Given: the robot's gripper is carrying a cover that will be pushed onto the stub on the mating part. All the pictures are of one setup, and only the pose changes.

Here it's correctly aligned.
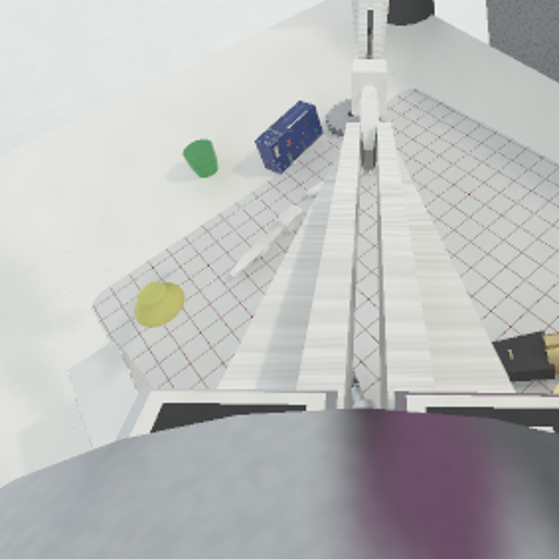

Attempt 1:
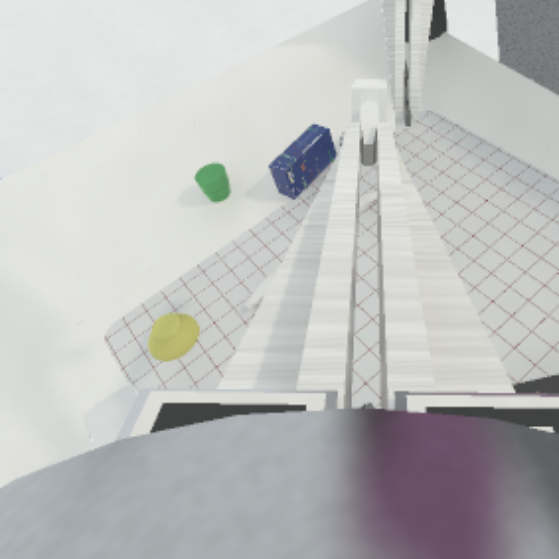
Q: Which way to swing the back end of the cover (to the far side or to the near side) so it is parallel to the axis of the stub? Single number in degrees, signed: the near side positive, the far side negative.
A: -6
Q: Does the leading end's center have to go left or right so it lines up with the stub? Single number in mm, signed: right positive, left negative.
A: 13.4
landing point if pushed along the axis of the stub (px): [370, 90]

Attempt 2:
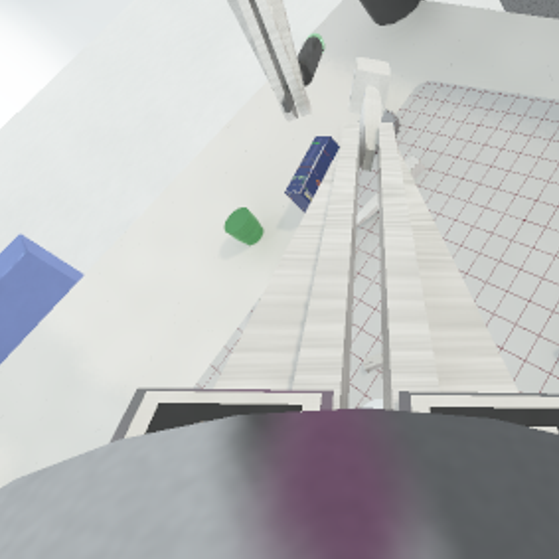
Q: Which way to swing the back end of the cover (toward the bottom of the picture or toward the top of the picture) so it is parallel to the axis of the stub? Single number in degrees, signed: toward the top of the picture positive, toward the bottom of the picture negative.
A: 0
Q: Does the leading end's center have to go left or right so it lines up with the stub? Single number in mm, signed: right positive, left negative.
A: -30.5
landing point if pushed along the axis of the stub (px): [369, 78]

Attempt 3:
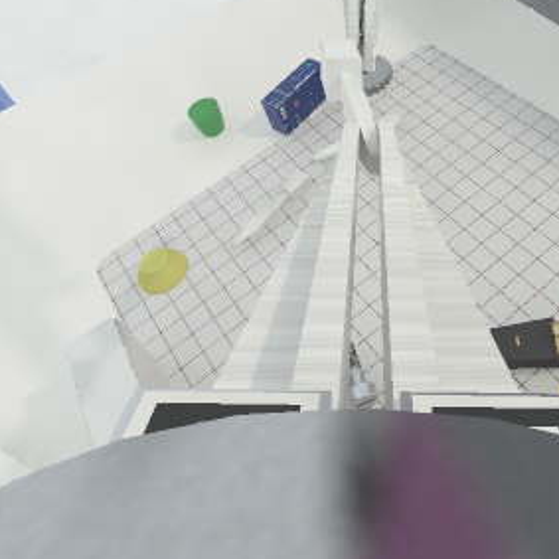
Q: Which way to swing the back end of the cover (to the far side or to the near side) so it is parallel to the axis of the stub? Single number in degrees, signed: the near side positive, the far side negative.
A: -3
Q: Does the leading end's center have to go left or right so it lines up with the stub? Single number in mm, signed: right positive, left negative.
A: 7.5
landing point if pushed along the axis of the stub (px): [337, 58]

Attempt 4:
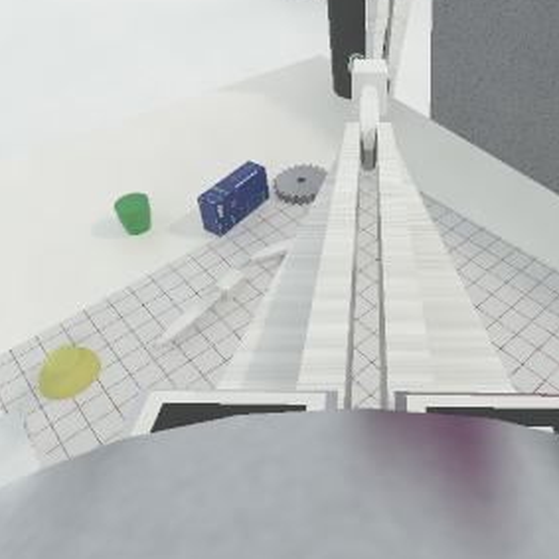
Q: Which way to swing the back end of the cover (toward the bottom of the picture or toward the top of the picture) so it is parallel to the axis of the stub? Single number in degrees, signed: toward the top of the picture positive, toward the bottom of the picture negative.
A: 8
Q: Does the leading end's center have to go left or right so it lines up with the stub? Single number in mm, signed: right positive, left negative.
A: 7.0
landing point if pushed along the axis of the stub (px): [367, 77]

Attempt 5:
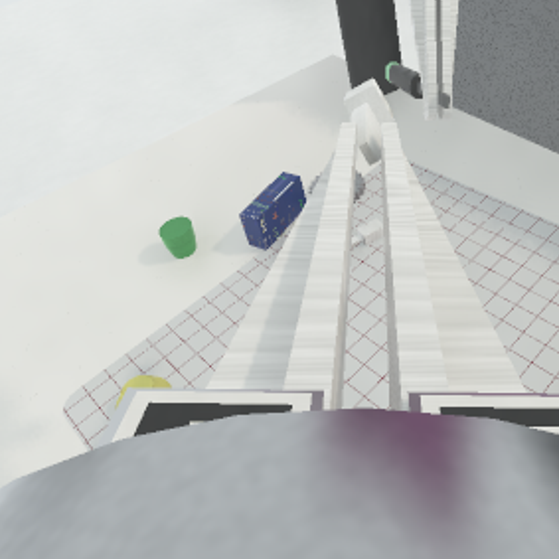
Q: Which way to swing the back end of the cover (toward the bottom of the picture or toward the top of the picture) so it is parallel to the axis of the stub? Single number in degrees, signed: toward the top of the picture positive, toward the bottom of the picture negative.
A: 1
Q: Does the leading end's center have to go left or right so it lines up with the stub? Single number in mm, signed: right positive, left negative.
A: 30.6
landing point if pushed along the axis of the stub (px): [366, 100]

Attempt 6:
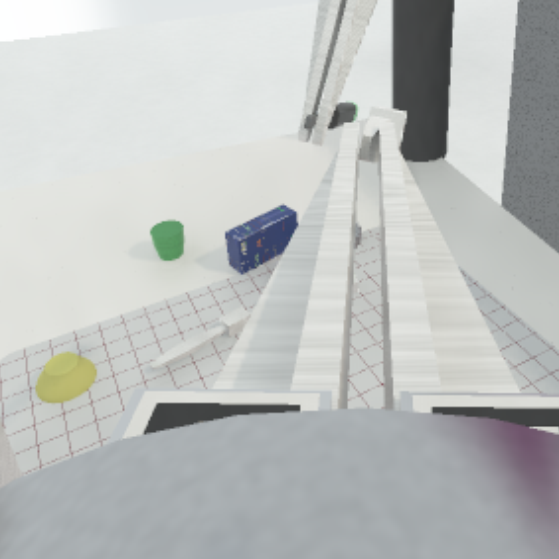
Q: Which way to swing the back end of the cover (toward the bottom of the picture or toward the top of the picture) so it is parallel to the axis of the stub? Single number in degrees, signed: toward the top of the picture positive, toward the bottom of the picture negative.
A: 0
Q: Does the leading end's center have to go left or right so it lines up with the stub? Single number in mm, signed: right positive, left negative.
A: -30.1
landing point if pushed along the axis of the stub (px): [388, 127]

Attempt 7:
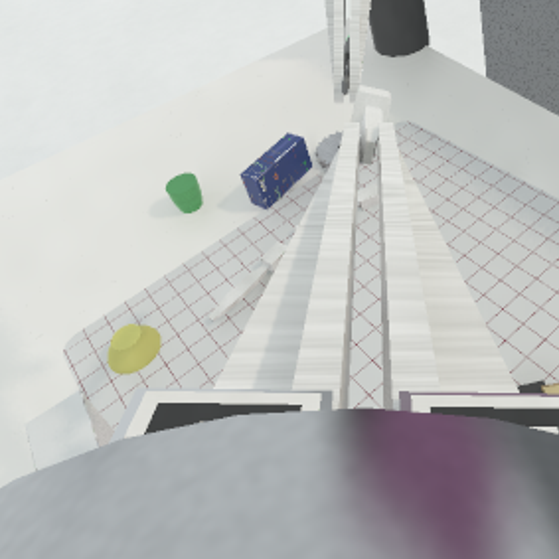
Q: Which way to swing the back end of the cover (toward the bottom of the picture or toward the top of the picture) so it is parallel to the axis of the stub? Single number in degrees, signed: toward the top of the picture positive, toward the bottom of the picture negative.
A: -5
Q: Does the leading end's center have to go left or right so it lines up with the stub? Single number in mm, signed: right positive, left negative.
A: -9.1
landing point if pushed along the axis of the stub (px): [370, 105]
